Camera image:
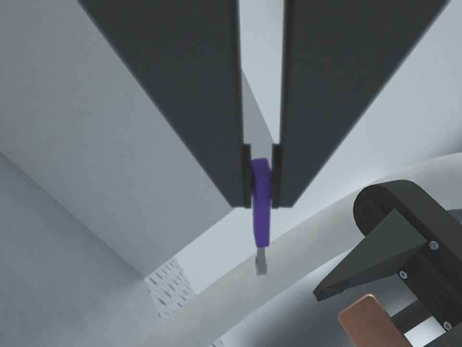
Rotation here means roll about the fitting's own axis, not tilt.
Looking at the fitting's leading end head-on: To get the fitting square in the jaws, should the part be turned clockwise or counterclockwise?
counterclockwise
